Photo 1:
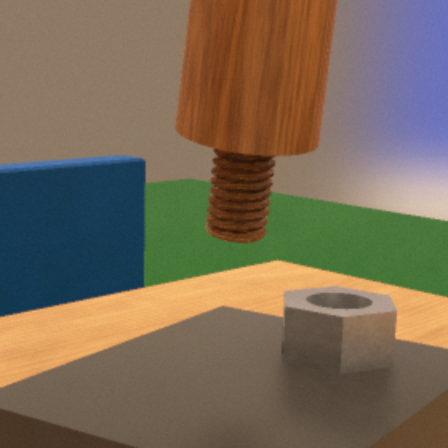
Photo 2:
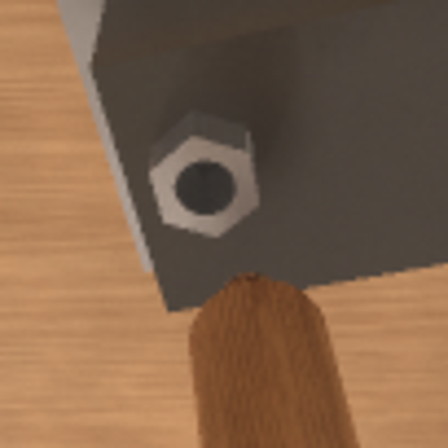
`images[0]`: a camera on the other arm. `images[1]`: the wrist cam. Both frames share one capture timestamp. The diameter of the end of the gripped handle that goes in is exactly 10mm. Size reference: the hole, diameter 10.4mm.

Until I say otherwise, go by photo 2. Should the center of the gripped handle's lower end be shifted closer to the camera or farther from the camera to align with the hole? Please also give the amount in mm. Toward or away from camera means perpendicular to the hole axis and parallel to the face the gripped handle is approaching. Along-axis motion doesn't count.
closer, 15.9 mm
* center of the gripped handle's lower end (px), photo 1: x=235, y=232
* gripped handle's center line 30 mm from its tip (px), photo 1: x=258, y=42
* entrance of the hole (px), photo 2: x=205, y=188
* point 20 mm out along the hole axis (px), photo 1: x=347, y=173
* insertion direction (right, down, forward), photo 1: [-0.03, 0.97, 0.26]
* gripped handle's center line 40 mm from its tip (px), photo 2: x=274, y=427

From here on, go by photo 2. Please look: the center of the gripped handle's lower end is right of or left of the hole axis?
right
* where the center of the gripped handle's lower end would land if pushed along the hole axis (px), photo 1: x=233, y=288
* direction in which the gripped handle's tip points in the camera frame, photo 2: [-0.06, -0.56, 0.83]
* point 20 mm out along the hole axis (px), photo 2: x=204, y=256
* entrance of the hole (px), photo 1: x=339, y=300

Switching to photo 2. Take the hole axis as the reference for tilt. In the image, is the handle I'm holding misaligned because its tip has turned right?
No

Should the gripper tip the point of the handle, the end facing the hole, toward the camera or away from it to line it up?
Toward the camera
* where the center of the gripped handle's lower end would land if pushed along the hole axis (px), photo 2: x=248, y=266
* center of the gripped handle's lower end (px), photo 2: x=249, y=297

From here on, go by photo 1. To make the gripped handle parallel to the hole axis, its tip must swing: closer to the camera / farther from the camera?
closer

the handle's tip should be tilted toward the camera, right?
yes
